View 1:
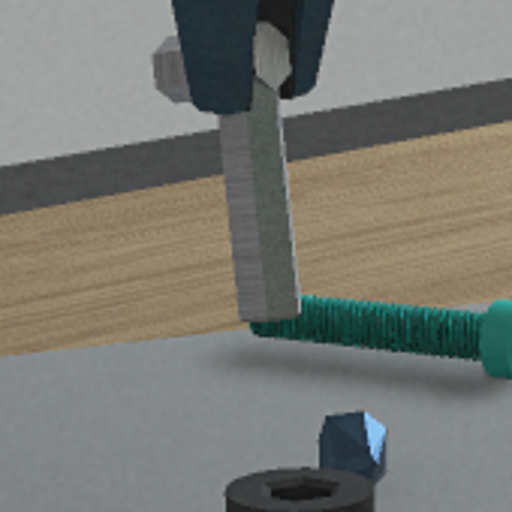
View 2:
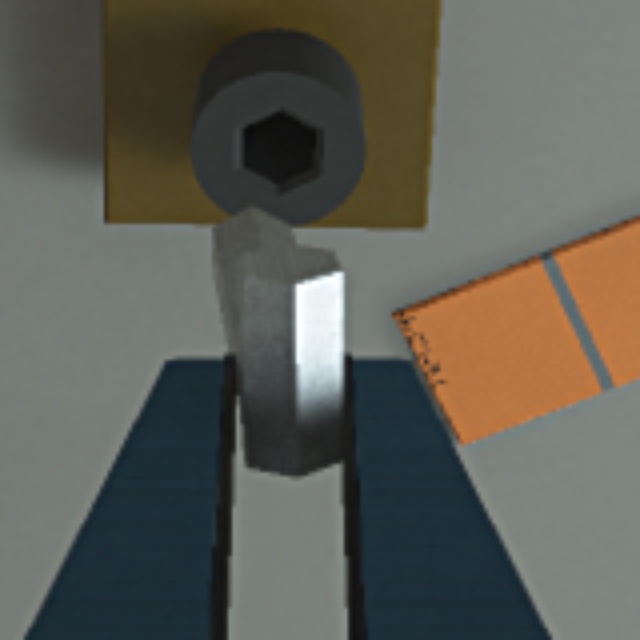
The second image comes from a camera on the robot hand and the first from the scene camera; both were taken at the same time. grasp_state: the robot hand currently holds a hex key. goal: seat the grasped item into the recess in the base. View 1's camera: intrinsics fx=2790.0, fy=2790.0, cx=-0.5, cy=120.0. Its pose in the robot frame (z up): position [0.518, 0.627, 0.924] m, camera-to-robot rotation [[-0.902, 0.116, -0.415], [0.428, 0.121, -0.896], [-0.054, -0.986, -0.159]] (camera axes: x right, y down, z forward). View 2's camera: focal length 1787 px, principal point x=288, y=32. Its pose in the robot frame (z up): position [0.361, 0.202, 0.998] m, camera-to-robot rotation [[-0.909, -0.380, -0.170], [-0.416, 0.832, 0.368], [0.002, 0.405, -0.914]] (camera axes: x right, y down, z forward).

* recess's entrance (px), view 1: x=299, y=488
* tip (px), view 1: x=271, y=319
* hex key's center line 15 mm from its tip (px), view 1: x=259, y=214
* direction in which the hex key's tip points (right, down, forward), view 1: [0.10, 0.99, -0.03]
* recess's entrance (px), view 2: x=278, y=151
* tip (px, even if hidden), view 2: x=251, y=246
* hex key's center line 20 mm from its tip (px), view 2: x=270, y=322
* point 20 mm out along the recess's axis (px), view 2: x=277, y=236
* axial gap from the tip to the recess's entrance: 25.3 mm
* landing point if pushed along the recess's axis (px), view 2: x=255, y=138
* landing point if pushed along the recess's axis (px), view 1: x=277, y=492
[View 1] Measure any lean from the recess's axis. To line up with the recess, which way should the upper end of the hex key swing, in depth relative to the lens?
Toward the lens
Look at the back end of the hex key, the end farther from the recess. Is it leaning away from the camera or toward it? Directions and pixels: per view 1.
Away
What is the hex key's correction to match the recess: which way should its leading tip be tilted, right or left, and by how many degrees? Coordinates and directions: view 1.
Left, 4 degrees
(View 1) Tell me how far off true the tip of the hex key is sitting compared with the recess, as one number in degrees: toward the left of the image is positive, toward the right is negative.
-4°
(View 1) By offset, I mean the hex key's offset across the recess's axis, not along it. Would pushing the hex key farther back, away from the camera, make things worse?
No
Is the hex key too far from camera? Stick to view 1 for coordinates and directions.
No
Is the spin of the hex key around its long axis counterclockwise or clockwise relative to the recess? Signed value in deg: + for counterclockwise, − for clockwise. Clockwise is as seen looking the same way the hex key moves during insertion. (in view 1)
2
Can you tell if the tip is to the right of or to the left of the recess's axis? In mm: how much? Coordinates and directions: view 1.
3.1 mm left
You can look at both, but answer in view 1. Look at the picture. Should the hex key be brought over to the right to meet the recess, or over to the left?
right
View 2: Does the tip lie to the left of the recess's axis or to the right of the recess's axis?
left
